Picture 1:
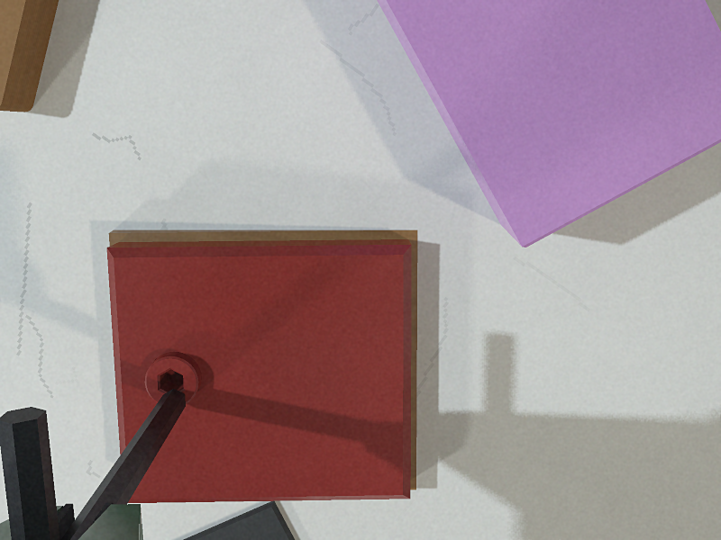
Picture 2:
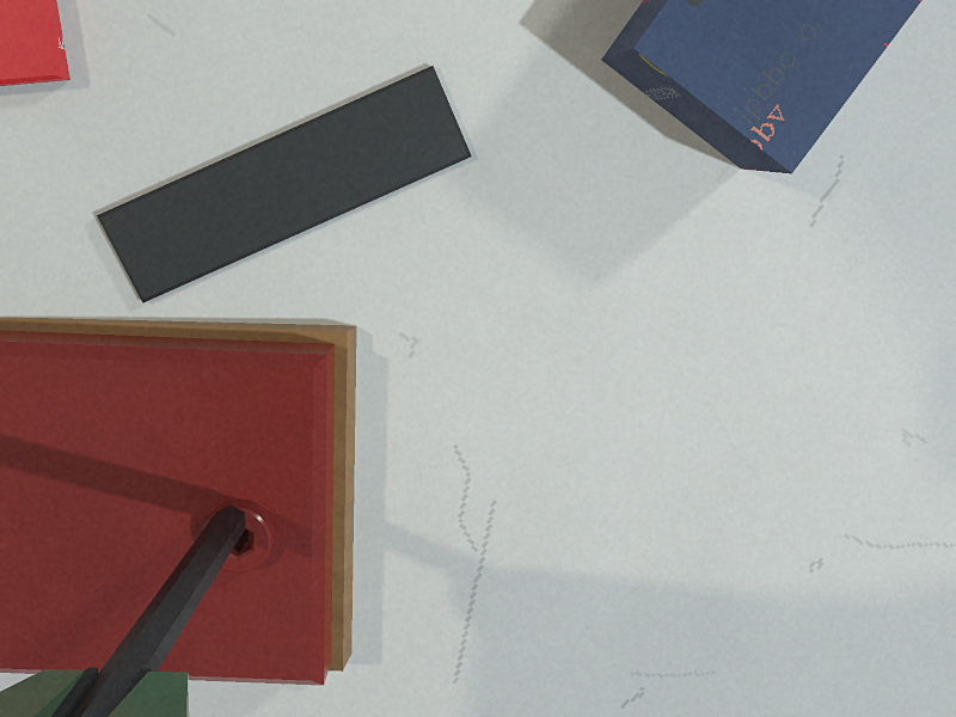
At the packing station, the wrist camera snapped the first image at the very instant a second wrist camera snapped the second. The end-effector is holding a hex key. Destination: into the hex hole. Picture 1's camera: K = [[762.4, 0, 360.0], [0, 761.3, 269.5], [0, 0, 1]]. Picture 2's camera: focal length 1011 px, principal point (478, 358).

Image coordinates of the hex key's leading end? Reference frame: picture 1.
(174, 399)
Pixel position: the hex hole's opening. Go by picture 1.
(171, 382)
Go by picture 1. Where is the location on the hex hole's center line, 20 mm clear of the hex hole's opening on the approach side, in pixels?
(146, 417)
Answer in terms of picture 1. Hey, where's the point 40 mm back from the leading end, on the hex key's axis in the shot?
(114, 492)
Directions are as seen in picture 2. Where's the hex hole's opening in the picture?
(235, 541)
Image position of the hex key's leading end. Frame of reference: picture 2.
(231, 519)
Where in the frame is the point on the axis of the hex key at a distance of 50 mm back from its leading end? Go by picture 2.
(122, 682)
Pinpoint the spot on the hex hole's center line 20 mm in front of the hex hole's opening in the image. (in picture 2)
(200, 597)
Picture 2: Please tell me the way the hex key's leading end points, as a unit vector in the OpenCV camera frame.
[-0.01, -0.19, 0.98]
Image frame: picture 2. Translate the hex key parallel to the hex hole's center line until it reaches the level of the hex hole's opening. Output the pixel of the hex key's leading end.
(231, 519)
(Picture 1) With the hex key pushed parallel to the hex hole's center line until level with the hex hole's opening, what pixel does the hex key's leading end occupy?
(175, 399)
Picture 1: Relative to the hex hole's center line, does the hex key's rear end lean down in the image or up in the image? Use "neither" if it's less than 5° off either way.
neither
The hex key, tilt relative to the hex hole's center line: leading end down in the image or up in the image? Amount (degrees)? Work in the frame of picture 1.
Up, 1°
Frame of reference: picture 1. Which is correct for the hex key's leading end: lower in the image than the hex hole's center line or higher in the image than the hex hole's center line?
Lower
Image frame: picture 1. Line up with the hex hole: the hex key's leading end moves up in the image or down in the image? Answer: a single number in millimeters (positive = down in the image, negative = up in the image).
-3.6
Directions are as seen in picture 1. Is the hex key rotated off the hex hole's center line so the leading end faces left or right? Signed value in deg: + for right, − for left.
1
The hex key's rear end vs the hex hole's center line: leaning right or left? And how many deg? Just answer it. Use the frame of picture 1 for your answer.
Left, 1°
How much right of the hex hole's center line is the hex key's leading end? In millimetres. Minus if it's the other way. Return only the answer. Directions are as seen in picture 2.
-0.5
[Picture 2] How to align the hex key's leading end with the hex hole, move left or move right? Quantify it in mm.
Right, 0.5 mm
